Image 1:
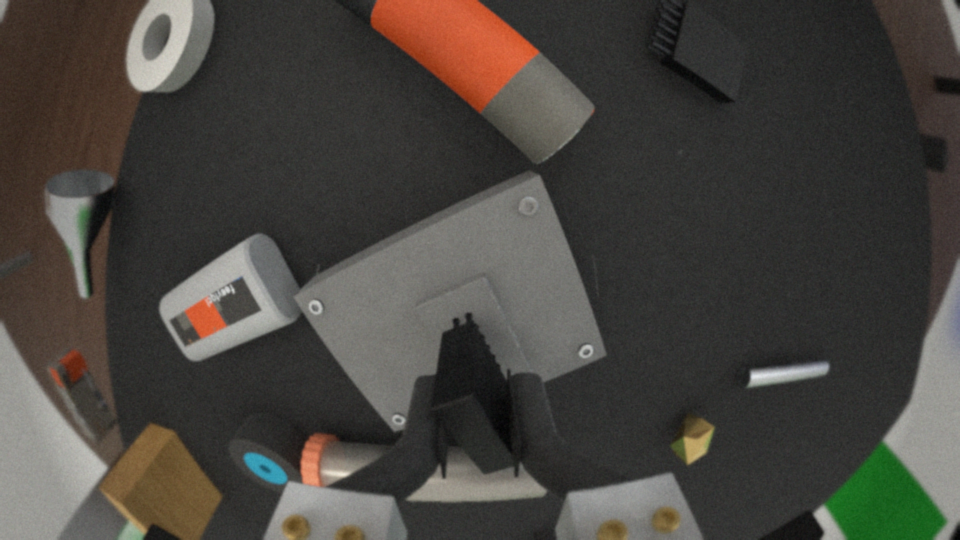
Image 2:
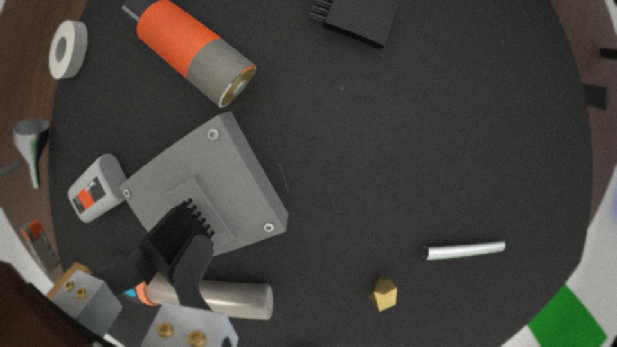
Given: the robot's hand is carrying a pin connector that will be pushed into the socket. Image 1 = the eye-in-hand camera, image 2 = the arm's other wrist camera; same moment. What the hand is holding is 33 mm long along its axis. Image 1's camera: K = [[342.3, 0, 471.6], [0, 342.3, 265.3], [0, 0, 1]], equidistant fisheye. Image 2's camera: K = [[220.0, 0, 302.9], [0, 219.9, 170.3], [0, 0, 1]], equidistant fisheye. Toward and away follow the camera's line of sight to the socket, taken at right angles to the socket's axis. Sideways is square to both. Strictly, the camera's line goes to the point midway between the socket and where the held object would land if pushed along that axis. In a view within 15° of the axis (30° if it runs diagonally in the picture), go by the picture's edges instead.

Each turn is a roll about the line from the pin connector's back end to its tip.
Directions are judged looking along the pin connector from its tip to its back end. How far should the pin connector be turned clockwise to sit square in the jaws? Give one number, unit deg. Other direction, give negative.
-24
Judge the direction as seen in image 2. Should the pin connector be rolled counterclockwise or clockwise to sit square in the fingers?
Clockwise
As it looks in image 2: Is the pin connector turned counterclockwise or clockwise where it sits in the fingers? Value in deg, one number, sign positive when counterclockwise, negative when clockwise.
24
